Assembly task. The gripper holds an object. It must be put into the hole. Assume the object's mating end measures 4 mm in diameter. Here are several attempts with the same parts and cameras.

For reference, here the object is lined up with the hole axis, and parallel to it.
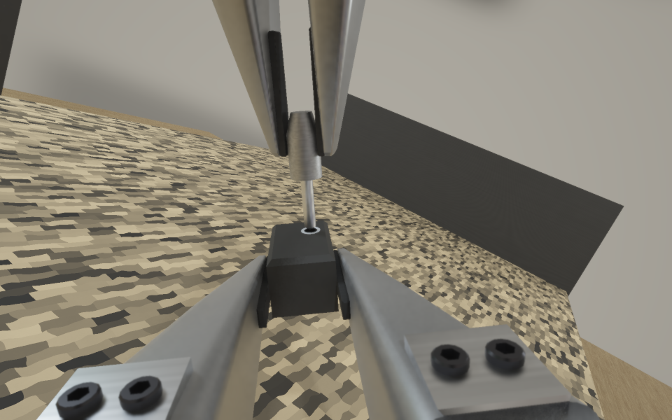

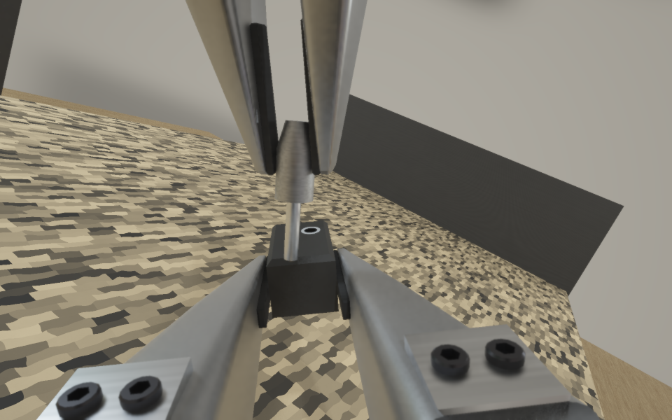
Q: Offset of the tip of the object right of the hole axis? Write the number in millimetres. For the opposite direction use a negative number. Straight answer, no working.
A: -7

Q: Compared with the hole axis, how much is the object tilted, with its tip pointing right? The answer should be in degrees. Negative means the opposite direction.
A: -8.2

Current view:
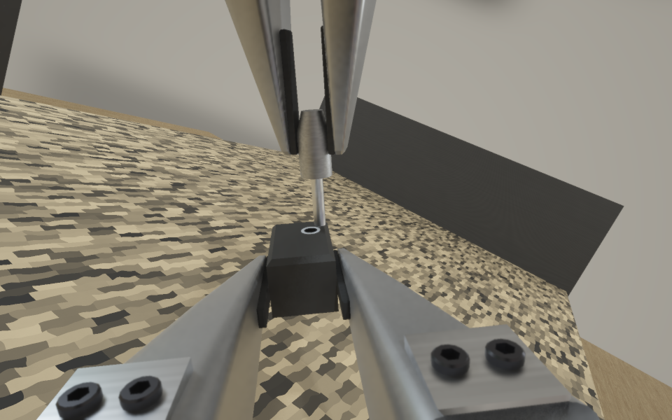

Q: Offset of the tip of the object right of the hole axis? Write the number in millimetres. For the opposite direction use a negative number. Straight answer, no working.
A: 3

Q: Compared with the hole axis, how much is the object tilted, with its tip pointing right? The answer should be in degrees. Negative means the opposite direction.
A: 0.0

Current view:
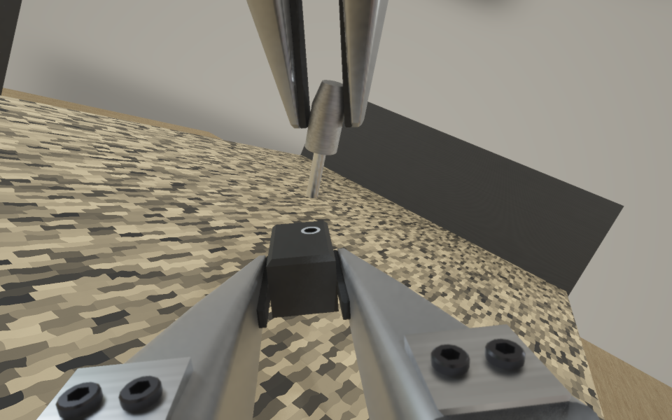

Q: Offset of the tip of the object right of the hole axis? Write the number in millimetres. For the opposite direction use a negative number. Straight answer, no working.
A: 1

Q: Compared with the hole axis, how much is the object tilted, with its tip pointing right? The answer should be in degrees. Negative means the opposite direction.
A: -13.3

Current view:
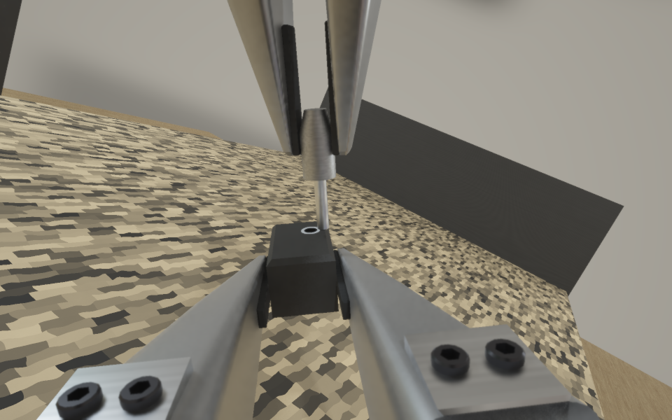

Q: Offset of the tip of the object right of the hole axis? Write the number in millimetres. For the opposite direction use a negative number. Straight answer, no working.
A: 4

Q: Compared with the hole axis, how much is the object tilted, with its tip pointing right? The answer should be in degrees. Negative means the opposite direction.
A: 0.0

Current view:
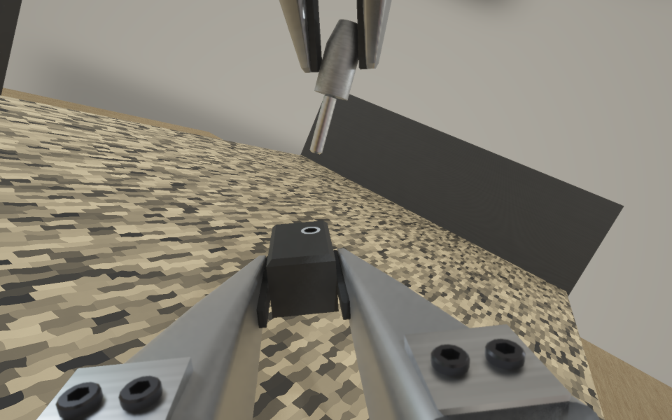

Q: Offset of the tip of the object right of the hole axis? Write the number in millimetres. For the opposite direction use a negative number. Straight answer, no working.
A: 4

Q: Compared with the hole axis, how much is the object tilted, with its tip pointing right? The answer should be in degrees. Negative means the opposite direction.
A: -19.2

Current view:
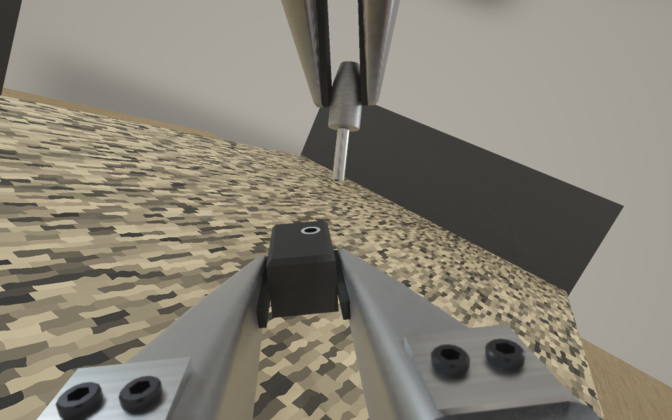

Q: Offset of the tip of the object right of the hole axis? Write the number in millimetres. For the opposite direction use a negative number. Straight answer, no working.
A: 10

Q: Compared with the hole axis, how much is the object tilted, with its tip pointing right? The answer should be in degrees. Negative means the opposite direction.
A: -10.0

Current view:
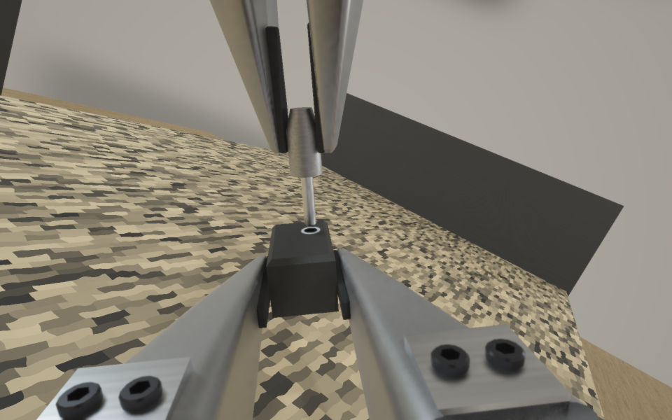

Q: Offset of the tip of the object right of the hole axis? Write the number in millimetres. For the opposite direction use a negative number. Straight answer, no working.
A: 0

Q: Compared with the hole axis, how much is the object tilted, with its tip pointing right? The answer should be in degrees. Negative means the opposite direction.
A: 0.1
